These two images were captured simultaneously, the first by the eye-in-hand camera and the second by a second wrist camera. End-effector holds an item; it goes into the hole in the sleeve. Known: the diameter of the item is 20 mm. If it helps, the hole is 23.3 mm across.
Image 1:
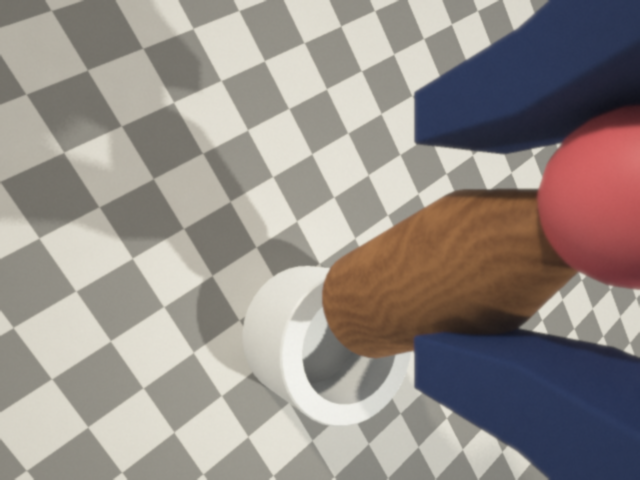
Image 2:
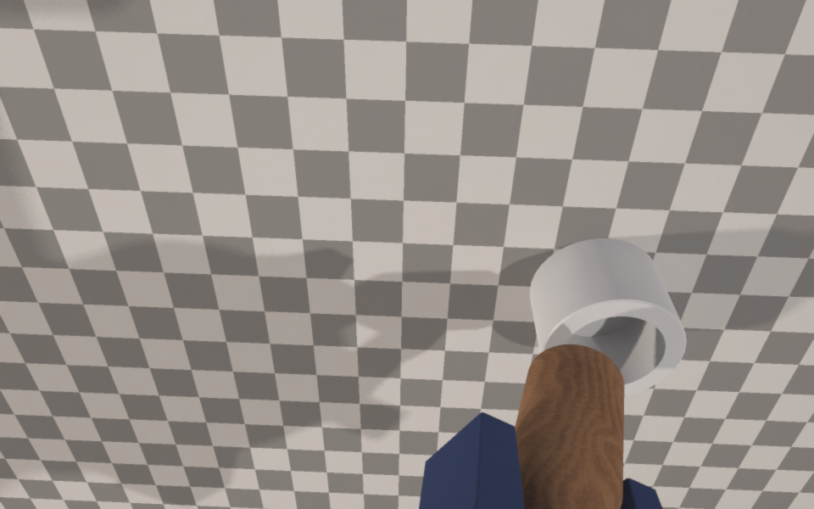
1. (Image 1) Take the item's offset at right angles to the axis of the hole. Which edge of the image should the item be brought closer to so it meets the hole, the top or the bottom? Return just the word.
bottom
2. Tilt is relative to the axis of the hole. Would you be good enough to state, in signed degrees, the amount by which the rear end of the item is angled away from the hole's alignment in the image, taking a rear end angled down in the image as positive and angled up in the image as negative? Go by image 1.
-17°
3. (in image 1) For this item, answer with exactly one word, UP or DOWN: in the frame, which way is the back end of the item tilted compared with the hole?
UP
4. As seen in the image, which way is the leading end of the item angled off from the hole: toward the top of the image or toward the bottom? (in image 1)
bottom
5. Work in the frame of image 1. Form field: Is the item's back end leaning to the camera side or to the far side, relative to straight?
The back end leans 6° to the camera side.
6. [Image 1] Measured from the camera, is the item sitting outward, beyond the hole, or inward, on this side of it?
Inward
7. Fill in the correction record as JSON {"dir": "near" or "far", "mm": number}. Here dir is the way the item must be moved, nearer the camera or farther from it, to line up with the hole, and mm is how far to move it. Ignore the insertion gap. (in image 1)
{"dir": "far", "mm": 6.8}
